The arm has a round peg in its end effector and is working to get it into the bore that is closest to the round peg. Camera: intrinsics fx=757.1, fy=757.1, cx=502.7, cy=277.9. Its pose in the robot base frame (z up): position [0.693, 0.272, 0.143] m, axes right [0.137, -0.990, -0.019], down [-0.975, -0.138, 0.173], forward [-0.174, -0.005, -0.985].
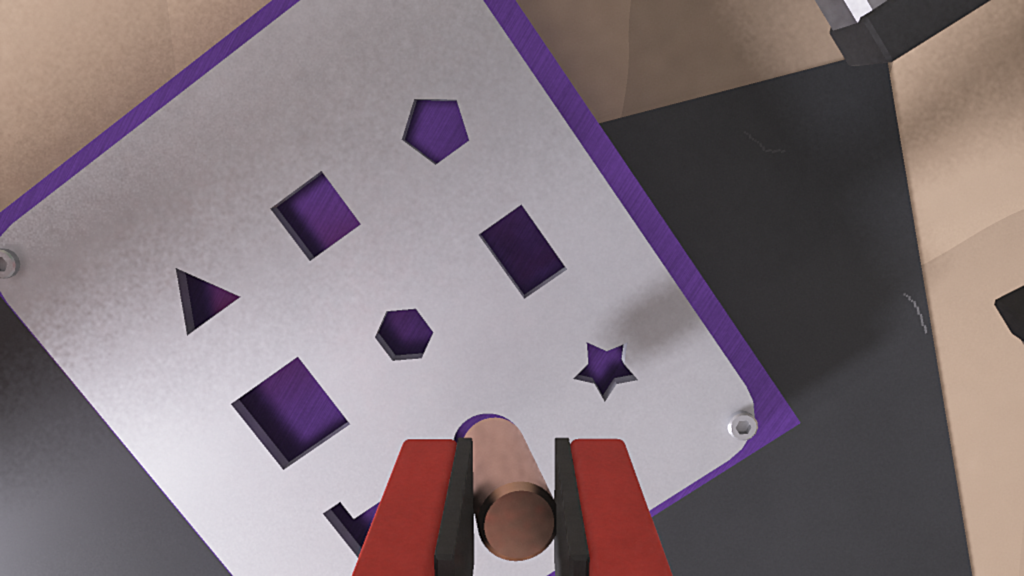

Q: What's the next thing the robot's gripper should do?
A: Tilt the round peg's back end 8.0° left and 4.5° away from the camera, pivoting on its tip. Shift the round peg 6.9 mm away from the camera. Then push it straight in.
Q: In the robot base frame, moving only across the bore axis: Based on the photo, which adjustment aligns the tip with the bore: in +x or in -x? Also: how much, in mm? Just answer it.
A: -x, 6.9 mm
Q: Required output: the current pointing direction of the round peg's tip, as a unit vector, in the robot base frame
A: [-0.08, 0.13, -0.99]
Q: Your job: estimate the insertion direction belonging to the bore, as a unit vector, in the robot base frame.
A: [0.00, 0.00, -1.00]
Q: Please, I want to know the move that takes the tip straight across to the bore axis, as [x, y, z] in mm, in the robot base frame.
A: [-6.9, 0.6, 0.0]
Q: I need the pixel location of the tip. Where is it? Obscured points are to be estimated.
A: [493, 447]
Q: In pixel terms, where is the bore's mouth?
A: [488, 447]
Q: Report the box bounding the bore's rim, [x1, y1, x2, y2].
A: [452, 413, 524, 481]
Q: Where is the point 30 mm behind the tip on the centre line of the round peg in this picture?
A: [514, 509]
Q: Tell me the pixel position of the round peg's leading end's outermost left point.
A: [466, 446]
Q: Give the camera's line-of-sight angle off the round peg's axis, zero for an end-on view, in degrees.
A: 19.8°
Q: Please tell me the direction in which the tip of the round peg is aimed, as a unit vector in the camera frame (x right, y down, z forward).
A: [-0.13, -0.11, 0.99]
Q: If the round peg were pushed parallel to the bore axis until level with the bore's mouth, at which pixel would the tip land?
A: [495, 418]
